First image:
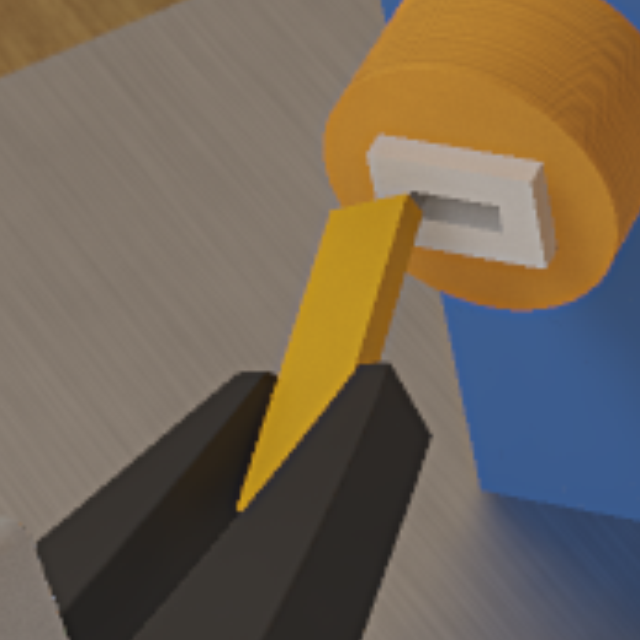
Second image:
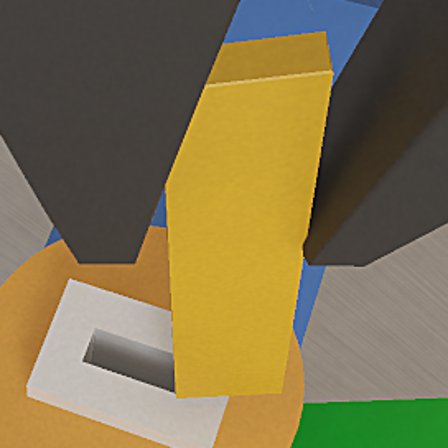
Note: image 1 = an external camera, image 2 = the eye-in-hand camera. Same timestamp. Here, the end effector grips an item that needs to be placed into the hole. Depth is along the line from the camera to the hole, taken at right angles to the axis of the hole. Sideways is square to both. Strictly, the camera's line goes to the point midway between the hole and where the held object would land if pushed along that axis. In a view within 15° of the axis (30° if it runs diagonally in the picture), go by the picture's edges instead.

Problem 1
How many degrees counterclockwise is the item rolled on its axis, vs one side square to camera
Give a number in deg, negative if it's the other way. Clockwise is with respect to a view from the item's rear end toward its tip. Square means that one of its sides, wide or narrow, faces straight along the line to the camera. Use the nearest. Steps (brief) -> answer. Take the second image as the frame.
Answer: Across its tip, its midline runs from (175, 383) to (279, 378)
Square to the camera, that would run from (175, 378) to (279, 383)
So it's rolled about 7° counterclockwise
Answer: +7

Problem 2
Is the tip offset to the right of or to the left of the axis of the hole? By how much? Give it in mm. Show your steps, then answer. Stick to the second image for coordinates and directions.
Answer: Tip at (226, 380), hole at (137, 361)
Gap along the axis ≈ 2.5 mm
Pushed straight in, it lands at (224, 386)
Its miss has a component of 89.8 px right
Scale that way ≈ 6.65 px/mm
Offset = 89.8 / 6.65 = 13.5 mm
Answer: right, 13.5 mm

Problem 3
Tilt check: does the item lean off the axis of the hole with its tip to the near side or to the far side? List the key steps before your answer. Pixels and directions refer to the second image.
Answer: Tip at (226, 380)
50 mm back along its center line: (237, 168)
If it were straight, that would be at (308, 220)
The difference has a component of 34.0 px to the far side
At about 8.42 px/mm, that's 34.0 / 8.42 = 4.0 mm
Its rear end leans asin(4.0 / 50) = 5° that way, so its tip points to the near side
Answer: near side

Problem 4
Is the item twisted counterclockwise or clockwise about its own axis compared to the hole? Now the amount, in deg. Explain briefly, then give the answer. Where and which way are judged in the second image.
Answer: Across its tip, its midline runs from (175, 383) to (279, 378)
Matched to the hole, that would run from (177, 367) to (278, 394)
So it's rolled about 21° counterclockwise
Answer: counterclockwise, 21 degrees

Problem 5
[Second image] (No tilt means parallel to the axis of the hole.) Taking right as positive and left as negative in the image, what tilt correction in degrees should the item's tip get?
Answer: -10°
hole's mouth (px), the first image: (456, 212)
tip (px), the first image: (377, 211)
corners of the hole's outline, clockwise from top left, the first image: (409, 190), (498, 206), (503, 233), (415, 217)
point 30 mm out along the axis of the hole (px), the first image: (386, 330)
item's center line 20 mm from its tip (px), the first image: (350, 298)
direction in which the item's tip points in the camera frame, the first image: [0.12, -0.78, 0.61]
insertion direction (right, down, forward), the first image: [0.28, -0.71, 0.65]
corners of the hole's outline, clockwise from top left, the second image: (95, 327), (193, 360), (181, 395), (82, 361)
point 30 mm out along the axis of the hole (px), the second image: (156, 278)
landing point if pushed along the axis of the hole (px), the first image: (383, 201)

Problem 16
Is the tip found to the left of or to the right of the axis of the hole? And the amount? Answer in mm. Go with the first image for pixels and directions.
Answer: left, 11.3 mm

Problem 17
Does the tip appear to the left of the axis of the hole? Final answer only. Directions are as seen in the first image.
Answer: yes
